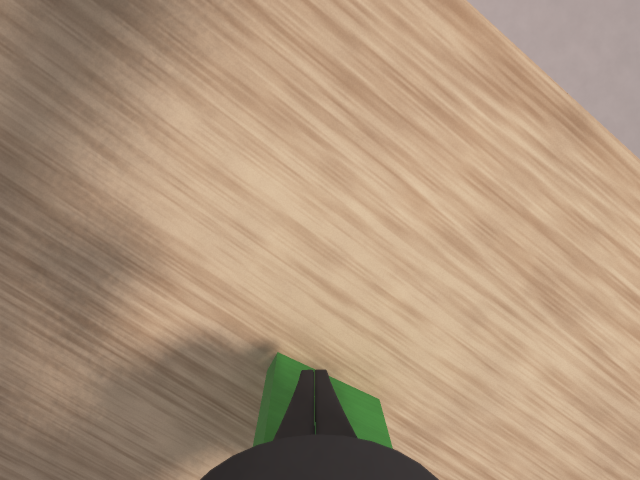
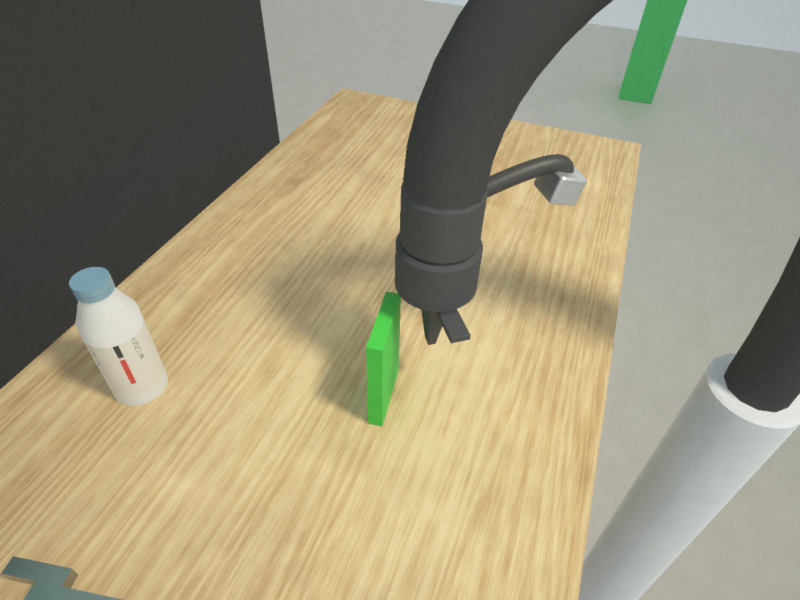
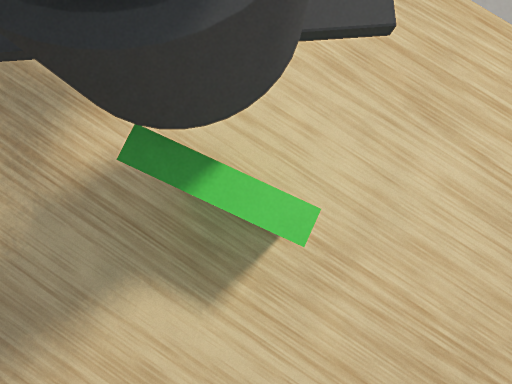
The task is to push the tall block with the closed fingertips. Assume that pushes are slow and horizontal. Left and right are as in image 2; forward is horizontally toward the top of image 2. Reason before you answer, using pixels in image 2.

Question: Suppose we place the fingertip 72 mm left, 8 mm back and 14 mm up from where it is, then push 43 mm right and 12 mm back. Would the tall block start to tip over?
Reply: Center of mass: (384, 360)
Path: (351, 335) to (400, 346)
The push is 75 mm up, and the edge of the base is 7 mm past the center of mass.
Tipping takes table friction over about 0.1, and most tables have more.
Answer: Yes
